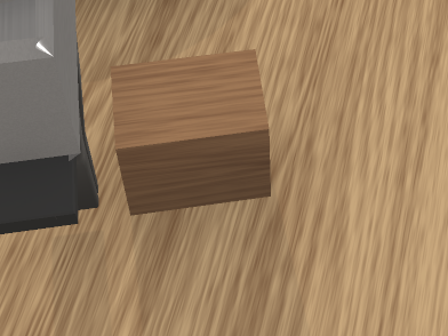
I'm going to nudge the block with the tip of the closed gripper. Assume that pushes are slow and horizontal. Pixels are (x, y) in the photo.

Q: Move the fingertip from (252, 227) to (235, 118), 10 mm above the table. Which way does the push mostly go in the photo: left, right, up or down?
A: up

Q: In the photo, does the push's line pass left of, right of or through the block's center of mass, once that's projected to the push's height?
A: Right of it

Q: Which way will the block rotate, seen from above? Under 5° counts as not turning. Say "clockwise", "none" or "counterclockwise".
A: counterclockwise
